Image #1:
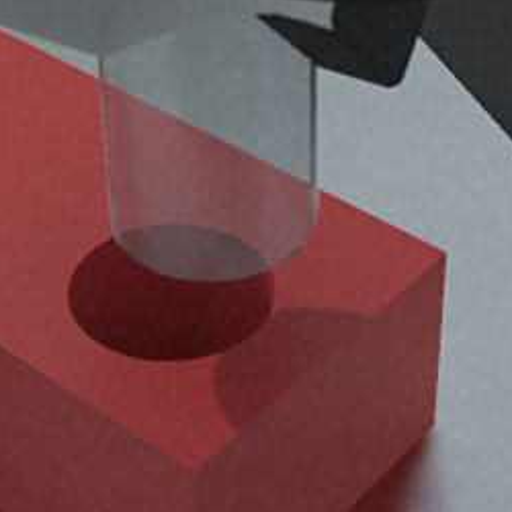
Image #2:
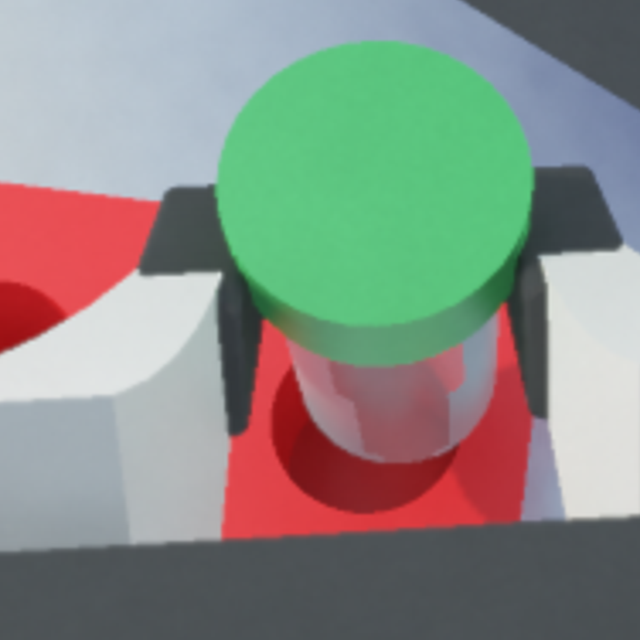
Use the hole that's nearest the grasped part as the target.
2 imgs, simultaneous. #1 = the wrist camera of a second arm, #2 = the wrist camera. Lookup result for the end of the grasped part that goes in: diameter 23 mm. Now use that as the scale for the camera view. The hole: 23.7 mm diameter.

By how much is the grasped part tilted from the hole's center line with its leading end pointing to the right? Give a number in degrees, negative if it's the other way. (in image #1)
1
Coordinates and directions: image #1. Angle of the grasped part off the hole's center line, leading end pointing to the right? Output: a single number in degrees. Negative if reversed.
1
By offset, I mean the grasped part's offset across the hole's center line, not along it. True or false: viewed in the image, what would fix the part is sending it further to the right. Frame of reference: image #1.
False
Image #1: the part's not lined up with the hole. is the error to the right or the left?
to the right
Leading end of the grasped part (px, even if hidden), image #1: [214, 219]
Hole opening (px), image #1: [171, 289]
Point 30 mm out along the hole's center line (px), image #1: [165, 68]
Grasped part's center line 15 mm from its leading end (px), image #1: [209, 108]
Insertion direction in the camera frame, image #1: [0.01, 0.87, 0.50]
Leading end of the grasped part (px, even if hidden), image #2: [398, 370]
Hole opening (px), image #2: [366, 418]
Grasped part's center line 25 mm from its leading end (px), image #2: [388, 292]
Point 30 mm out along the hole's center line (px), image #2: [353, 329]
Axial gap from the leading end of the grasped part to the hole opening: 10.0 mm
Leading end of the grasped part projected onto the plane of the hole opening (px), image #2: [400, 397]
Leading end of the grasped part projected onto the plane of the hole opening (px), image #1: [215, 288]
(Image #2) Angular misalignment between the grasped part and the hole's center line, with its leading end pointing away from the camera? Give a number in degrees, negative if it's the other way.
1
